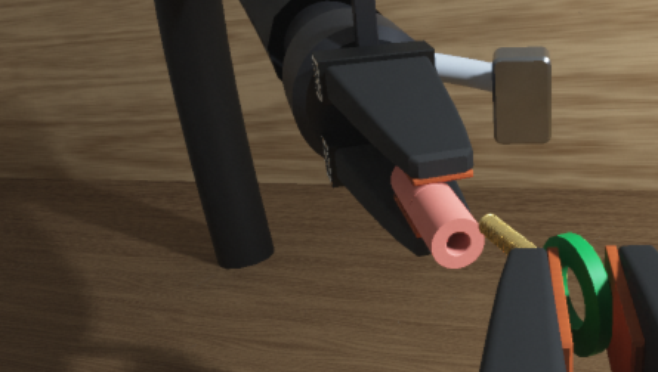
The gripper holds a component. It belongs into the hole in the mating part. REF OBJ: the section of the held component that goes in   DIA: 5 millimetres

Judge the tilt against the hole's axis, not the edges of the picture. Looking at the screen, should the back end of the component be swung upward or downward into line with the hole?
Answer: downward
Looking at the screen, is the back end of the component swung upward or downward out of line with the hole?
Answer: upward
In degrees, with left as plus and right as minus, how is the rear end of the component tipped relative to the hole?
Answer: -4°
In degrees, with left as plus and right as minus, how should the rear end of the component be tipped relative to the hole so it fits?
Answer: +4°
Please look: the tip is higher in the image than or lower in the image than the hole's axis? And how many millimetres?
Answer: Higher, 17 mm
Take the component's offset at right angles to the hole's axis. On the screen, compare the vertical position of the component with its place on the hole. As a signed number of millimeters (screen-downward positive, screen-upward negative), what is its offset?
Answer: -17 mm
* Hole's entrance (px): (458, 243)
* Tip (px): (488, 224)
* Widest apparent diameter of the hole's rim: 24 px
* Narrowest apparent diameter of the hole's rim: 21 px
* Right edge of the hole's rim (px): (470, 241)
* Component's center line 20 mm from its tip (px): (528, 256)
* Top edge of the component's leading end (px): (487, 213)
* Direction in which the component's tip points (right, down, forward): [-0.40, -0.27, 0.87]
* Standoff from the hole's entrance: 25 mm
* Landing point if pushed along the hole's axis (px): (455, 183)
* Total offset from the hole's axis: 17 mm
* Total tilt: 7°
